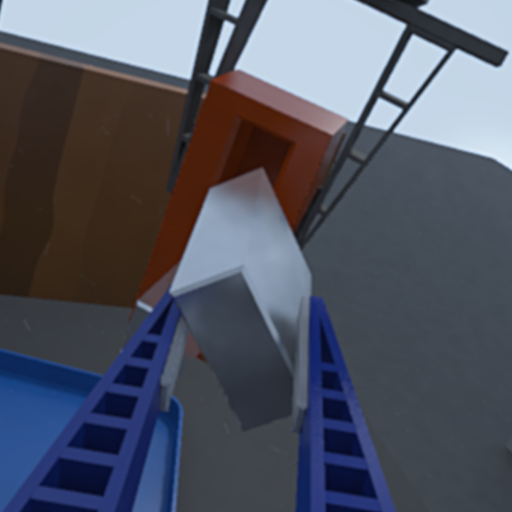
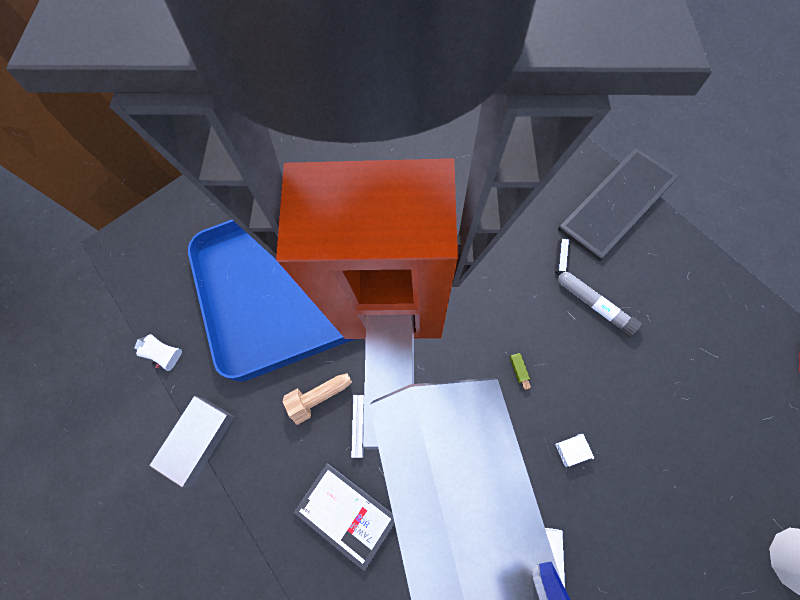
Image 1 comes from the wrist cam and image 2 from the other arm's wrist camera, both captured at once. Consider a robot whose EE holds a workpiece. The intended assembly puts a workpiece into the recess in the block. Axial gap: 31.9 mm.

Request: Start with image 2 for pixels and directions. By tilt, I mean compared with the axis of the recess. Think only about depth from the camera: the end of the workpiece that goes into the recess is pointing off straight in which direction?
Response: Away from the camera

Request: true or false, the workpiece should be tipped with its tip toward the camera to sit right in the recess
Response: true

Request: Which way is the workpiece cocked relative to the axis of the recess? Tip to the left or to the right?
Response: left

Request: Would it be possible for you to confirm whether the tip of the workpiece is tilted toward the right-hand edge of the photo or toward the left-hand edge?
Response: It is tilted toward the left-hand edge.

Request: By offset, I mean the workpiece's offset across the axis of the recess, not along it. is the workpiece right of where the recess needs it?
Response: yes

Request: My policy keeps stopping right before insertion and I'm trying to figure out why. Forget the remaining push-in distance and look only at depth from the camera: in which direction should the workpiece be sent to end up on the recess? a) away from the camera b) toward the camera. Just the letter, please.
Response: a

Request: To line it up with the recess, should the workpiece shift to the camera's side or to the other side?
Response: the other side

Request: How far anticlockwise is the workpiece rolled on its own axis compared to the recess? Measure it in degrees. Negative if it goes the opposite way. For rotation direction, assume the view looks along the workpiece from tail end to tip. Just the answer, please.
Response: 45

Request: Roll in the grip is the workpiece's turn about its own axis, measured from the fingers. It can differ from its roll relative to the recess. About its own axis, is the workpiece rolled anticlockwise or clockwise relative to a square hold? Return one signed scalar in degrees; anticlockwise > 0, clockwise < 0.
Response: 32
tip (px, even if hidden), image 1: (261, 231)
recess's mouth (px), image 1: (244, 183)
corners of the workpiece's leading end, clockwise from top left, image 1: (214, 189), (261, 170), (306, 271), (261, 287)
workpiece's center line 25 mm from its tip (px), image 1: (256, 262)
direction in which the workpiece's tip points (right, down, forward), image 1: [0.08, -0.35, 0.93]
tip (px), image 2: (436, 388)
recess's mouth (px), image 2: (381, 292)
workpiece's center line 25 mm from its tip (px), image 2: (458, 470)
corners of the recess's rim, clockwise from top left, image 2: (339, 272), (410, 271), (413, 308), (359, 309)
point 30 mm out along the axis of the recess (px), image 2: (380, 382)
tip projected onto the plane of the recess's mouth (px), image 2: (434, 291)
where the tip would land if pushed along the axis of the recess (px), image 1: (287, 202)
